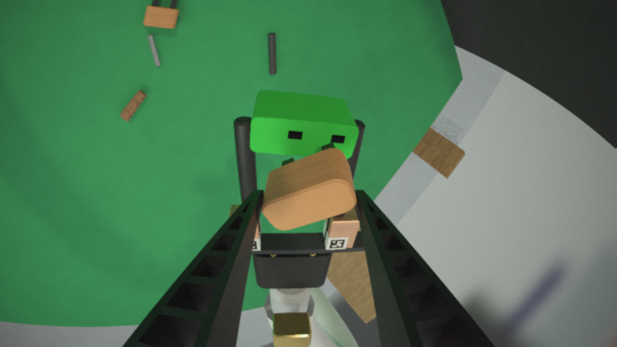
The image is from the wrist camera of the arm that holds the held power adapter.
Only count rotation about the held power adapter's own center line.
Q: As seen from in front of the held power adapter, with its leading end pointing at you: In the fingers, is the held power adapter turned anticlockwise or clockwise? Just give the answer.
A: clockwise

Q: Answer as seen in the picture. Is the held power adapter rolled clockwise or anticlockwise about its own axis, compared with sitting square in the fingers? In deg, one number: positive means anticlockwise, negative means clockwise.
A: +25
